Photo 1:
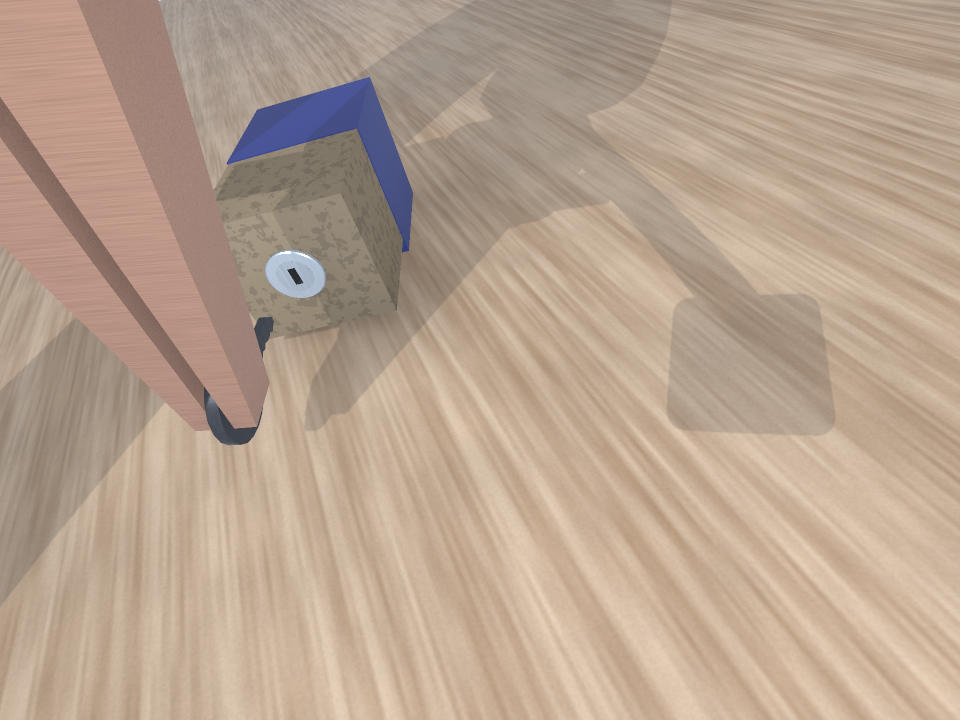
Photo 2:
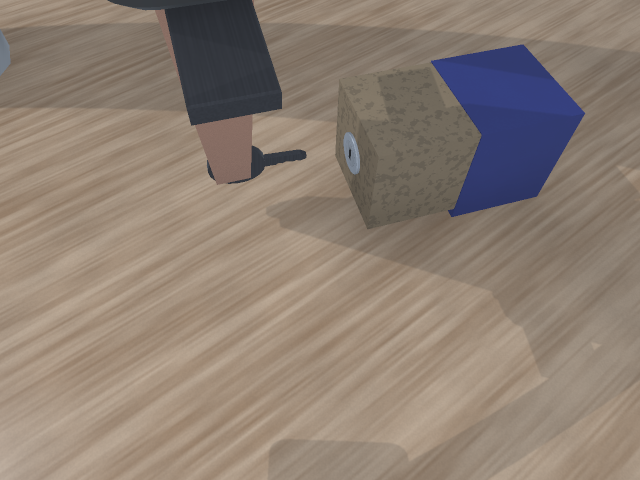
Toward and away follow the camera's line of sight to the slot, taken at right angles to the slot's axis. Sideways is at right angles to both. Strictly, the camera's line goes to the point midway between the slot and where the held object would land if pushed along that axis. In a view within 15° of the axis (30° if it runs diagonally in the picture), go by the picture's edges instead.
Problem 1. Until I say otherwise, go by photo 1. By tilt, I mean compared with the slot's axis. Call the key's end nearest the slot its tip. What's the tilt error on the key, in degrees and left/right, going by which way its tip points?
3° right

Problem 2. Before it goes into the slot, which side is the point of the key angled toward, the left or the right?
It's angled toward the right.

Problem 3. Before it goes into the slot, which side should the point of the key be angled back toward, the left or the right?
It should be angled back toward the left.

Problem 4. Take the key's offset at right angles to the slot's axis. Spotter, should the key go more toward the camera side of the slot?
Yes

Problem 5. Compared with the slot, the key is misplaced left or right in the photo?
Left

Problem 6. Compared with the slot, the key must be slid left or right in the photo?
Right

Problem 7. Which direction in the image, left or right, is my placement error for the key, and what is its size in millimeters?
Left, 4 mm

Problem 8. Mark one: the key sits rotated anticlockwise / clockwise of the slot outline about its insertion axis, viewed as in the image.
clockwise

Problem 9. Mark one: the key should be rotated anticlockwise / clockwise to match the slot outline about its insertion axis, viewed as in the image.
anticlockwise

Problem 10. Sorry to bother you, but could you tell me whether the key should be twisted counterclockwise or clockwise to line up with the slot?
Counterclockwise
